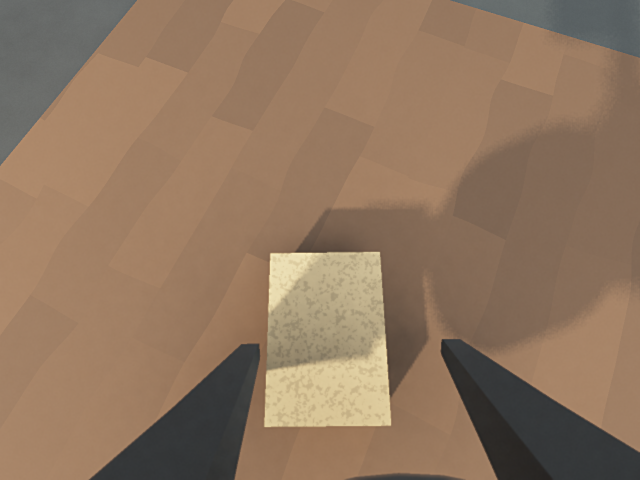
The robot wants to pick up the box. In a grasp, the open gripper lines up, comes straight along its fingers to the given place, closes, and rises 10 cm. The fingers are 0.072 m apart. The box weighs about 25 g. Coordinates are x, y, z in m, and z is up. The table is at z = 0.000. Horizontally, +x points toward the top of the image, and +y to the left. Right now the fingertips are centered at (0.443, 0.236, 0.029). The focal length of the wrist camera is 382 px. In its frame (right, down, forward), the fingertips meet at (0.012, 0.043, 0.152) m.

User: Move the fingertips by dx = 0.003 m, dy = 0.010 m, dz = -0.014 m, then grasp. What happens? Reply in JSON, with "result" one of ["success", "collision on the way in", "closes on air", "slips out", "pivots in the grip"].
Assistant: {"result": "success"}

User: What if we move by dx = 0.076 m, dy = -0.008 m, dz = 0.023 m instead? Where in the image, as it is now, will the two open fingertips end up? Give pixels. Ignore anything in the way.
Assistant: (281, 152) and (457, 147)

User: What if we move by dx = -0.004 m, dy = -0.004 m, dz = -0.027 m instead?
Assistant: (276, 361) and (432, 358)

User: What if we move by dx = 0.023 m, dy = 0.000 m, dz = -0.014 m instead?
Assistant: (267, 298) and (426, 294)

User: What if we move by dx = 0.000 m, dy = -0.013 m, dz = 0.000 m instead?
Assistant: (291, 349) and (472, 345)

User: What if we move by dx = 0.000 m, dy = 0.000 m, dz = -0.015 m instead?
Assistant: (265, 351) and (431, 348)
